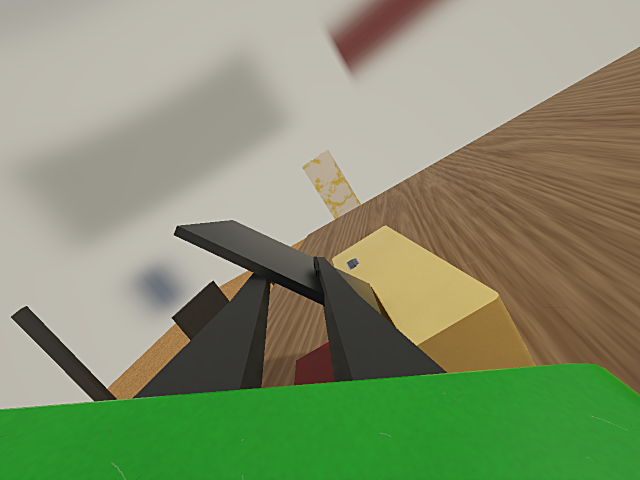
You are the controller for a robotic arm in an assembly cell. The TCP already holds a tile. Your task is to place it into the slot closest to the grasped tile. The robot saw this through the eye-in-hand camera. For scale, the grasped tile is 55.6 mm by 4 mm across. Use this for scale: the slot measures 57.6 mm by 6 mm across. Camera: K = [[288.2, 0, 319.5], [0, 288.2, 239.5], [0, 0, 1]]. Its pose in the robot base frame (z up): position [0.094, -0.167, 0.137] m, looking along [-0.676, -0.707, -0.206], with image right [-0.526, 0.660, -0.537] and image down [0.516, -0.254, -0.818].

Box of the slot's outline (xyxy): [361, 285, 402, 345]
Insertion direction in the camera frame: [0.54, 0.82, 0.21]
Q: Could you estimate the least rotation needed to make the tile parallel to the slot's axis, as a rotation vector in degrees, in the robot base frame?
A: [-31, -15, 0]
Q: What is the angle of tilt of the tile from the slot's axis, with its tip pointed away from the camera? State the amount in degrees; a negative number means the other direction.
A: -12
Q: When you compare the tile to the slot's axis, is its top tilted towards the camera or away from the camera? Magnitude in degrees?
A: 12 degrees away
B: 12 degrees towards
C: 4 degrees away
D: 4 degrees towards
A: A
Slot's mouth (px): (378, 309)
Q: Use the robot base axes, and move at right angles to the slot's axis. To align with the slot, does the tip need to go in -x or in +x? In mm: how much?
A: -x, 6.1 mm
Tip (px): (374, 303)
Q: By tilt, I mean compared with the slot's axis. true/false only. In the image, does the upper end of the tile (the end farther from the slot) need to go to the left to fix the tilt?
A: false
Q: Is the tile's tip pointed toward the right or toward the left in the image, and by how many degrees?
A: Toward the right, 32°
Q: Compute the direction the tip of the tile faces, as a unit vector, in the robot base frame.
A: [-0.24, 0.51, -0.83]
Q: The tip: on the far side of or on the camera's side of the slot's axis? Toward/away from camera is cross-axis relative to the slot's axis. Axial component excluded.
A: Camera's side
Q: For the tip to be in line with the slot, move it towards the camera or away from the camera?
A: Away
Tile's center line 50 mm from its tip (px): (276, 257)
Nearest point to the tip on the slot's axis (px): (369, 296)
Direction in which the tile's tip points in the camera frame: [0.91, 0.42, -0.02]
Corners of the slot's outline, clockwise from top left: (361, 290), (370, 285), (402, 338), (389, 345)
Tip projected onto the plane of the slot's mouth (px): (383, 317)
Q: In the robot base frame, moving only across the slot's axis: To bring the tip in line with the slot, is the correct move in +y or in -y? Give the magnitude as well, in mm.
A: -y, 6.0 mm
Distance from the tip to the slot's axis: 8.6 mm
